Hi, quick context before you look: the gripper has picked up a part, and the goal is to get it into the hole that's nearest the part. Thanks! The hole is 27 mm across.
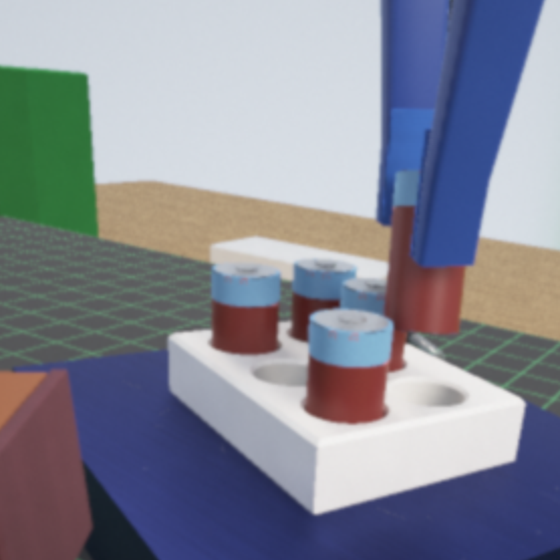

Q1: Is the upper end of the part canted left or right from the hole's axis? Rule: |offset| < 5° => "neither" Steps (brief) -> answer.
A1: Lower end at [420, 330]
10 mm back along its center line: [423, 300]
If it were straight, that would be at [423, 301]
The difference has a component of 0.6 px left
At about 2.99 px/mm, that's 0.6 / 2.99 = 0.2 mm
Its upper end leans asin(0.2 / 10) = 1° that way, so its lower end points right
Answer: neither

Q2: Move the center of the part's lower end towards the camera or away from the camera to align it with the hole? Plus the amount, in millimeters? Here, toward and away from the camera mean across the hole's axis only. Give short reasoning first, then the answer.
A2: Lower end at [420, 330], hole at [428, 391]
Gap along the axis ≈ 22.2 mm
Pushed straight in, it lands at [412, 391]
Its miss has a component of 2.6 px towards the camera
Scale that way ≈ 0.99 px/mm
Offset = 2.6 / 0.99 = 2.6 mm
Answer: away, 2.6 mm

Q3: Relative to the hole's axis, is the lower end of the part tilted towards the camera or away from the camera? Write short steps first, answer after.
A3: If it were straight, the part would be seen about 74° from end-on
It's seen about 87° from end-on
Its upper end leans 87 - 74 = 13° away from the camera, so its lower end points towards the camera
Answer: towards
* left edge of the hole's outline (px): [390, 386]
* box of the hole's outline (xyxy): [390, 377, 466, 405]
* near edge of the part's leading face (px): [419, 333]
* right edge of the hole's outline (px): [466, 395]
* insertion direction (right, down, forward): [-0.08, 0.90, 0.43]
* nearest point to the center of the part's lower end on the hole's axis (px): [436, 330]
